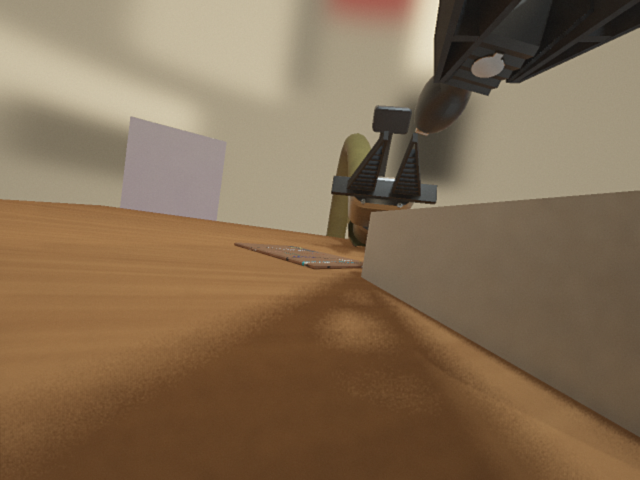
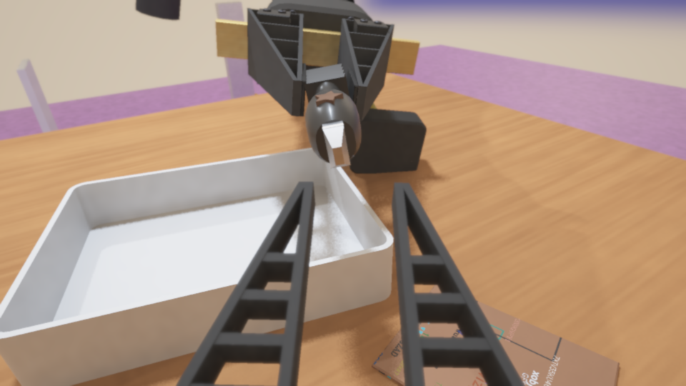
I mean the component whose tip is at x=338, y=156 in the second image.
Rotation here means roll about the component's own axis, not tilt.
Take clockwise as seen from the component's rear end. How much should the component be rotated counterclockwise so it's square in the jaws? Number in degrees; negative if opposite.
16
